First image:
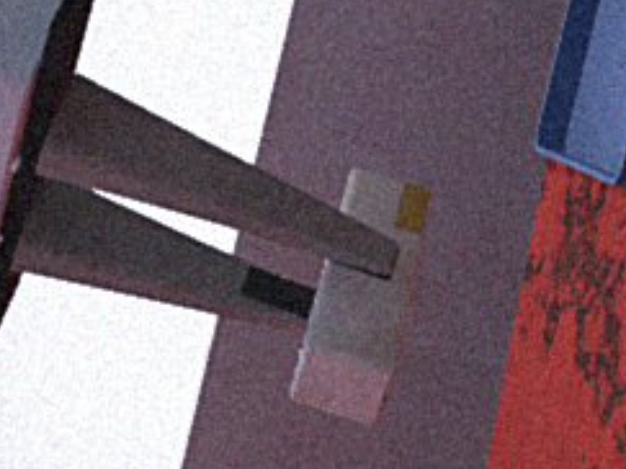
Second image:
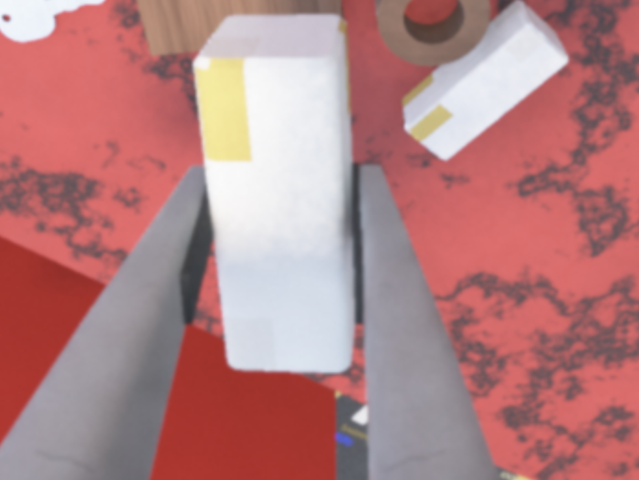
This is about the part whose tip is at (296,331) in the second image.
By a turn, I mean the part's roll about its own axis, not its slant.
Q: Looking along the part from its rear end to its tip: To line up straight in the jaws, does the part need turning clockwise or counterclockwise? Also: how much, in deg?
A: Counterclockwise, 5 deg

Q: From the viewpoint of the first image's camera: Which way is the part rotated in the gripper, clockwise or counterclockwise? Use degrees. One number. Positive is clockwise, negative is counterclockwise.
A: -5
